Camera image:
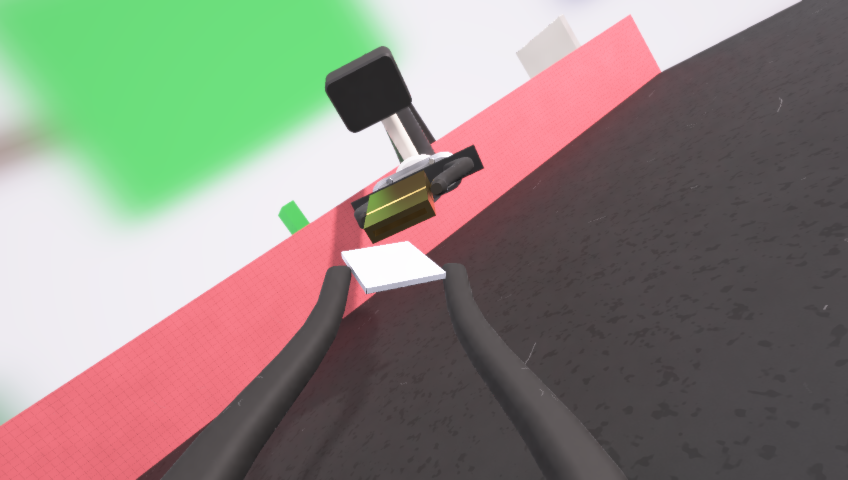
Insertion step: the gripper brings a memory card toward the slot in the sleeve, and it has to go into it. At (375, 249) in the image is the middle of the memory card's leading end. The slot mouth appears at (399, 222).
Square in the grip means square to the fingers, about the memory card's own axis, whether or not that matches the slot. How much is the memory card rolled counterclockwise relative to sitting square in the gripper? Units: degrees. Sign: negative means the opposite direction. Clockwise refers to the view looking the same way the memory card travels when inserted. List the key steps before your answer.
Across its leading end, its midline runs from (341, 254) to (407, 243)
Square in the fingers, that would run from (341, 253) to (407, 244)
So it's rolled about 2° counterclockwise
Answer: 2
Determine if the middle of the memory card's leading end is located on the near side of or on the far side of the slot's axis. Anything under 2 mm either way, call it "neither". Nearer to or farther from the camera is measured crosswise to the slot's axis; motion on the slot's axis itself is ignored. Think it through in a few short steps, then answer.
Leading end at (375, 249), slot at (399, 222)
Gap along the axis ≈ 31.6 mm
Pushed straight in, it lands at (379, 212)
Its miss has a component of 8.1 px to the near side
Scale that way ≈ 2.19 px/mm
Offset = 8.1 / 2.19 = 3.7 mm
Answer: near side
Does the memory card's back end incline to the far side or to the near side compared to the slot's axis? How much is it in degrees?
near side, 11°
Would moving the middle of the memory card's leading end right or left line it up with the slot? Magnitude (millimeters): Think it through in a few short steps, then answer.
Leading end at (375, 249), slot at (399, 222)
Gap along the axis ≈ 31.6 mm
Pushed straight in, it lands at (379, 212)
Its miss has a component of 20.5 px left
Scale that way ≈ 2.41 px/mm
Offset = 20.5 / 2.41 = 8.5 mm
Answer: right, 8.5 mm
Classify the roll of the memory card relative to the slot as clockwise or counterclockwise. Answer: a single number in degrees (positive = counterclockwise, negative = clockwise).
-26
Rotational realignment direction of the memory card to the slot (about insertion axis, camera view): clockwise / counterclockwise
counterclockwise
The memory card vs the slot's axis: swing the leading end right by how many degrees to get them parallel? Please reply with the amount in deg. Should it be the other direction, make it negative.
19
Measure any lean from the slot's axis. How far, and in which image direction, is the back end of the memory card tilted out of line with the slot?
19° to the right
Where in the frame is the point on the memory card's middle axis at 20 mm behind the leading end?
(393, 268)
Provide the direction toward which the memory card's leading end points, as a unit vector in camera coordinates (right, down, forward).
[-0.38, -0.28, 0.88]
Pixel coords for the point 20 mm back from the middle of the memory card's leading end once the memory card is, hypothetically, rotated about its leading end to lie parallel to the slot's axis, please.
(372, 280)
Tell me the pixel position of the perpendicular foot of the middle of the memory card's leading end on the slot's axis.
(399, 259)
